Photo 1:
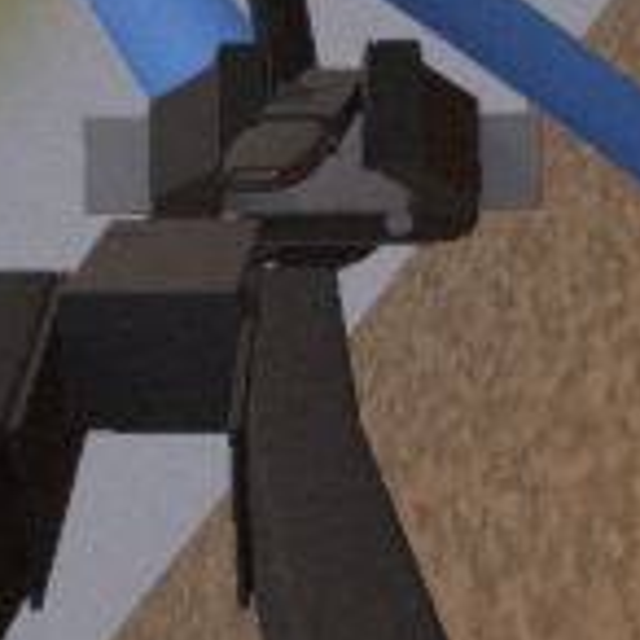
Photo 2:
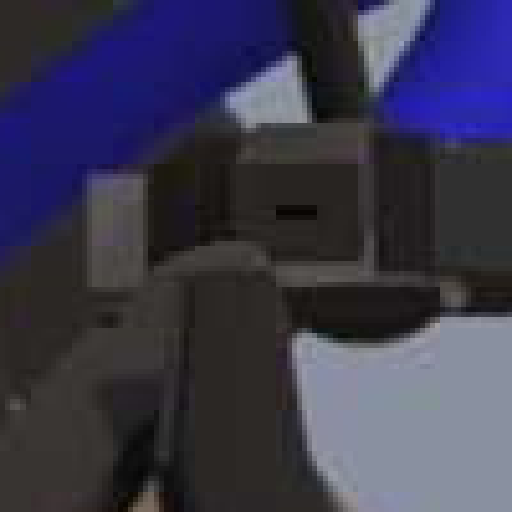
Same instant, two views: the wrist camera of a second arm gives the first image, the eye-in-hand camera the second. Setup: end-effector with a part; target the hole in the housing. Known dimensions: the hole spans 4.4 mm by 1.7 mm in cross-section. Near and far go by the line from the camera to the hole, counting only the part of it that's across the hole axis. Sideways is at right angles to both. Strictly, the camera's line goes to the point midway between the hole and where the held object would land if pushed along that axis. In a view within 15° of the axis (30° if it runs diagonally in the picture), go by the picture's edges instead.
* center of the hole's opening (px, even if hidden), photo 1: [188, 280]
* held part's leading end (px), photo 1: [251, 186]
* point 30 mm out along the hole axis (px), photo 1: [223, 206]
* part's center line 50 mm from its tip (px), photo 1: [313, 112]
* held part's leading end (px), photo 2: [237, 247]
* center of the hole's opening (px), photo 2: [297, 212]
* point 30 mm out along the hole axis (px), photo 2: [271, 280]
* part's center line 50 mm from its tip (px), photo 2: [103, 421]
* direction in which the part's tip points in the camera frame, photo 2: [0.12, -0.26, 0.96]
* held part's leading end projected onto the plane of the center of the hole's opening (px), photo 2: [265, 188]
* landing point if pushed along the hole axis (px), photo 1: [223, 252]
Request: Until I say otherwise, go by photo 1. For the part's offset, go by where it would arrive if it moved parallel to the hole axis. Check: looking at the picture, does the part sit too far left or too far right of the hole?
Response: Too far right
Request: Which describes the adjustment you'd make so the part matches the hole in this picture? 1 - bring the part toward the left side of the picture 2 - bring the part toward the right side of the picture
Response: 1
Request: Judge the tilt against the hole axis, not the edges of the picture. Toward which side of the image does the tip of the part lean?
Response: Left
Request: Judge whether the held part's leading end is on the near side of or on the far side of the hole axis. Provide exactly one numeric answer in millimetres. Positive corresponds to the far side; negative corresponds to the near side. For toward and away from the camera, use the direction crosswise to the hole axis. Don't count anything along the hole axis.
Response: -3.7
